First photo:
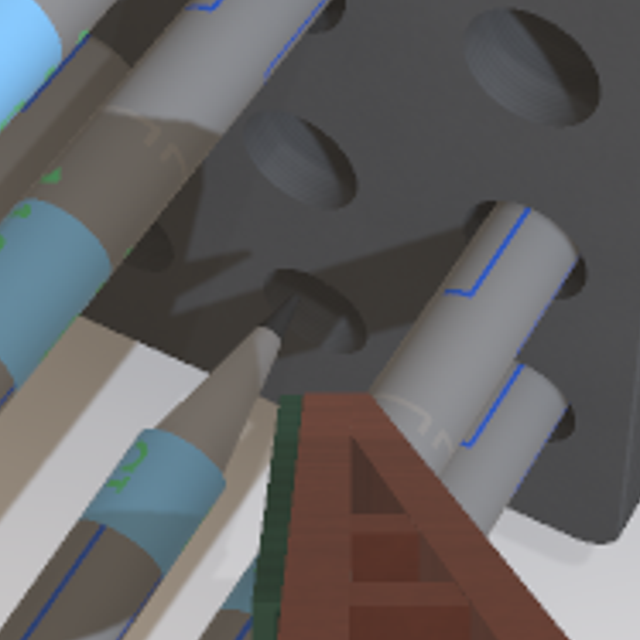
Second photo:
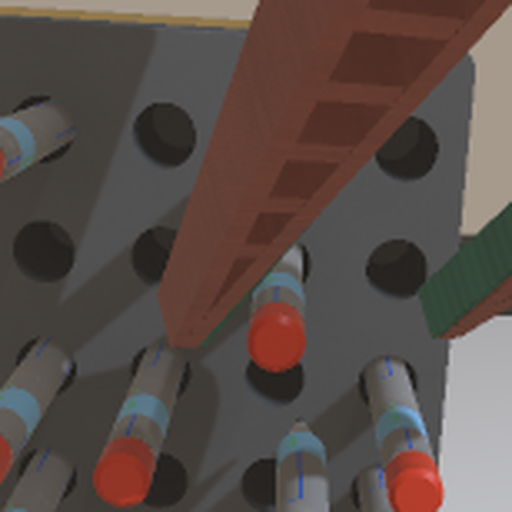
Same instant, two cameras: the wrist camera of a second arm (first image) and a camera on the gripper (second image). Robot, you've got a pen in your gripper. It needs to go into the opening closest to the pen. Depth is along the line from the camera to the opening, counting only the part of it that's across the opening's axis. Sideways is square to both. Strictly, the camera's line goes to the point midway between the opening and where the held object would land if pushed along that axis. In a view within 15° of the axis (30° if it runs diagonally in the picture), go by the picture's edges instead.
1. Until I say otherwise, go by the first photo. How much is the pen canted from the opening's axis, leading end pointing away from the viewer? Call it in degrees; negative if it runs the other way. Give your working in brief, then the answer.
If it were straight, the pen would be seen about 60° from end-on
It's seen about 62° from end-on
Its tail end leans 62 - 60 = 2° away from the viewer, so its leading end points toward the viewer
Answer: -2
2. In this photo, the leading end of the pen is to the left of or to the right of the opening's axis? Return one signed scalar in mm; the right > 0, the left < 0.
7.0
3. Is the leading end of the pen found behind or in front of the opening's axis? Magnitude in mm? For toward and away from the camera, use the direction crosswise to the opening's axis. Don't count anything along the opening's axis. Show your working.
The first photo: leading end at [295, 297], opening at [299, 160]
The second photo: leading end at [300, 419], opening at [274, 378]
Let g be the gap along the axis, d the offset away from the first photo's camera, and s the offset to the right in the first photo
s ≈ 7.0 mm
In the first photo it looks 9.8 mm out along the axis: 0.84 g + 0.54 d - 0.01 s = 9.8
In the second photo it looks 7.5 mm out along the axis: 0.26 g + 0.87 d + 0.42 s = 7.5
Solving: g = 10.4 mm, d = 2.1 mm
Answer: 2.1 mm behind
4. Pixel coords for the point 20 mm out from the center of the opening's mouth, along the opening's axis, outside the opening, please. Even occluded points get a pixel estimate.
[179, 318]
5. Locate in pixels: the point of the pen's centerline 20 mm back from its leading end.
[175, 471]
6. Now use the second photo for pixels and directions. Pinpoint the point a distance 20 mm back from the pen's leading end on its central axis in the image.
[301, 456]
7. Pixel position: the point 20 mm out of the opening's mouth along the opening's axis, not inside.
[273, 406]
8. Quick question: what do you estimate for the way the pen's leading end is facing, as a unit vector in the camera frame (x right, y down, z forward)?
[-0.01, -0.41, 0.91]
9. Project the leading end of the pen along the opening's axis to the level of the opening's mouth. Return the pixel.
[300, 404]
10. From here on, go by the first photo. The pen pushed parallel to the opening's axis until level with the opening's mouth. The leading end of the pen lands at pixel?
[353, 218]
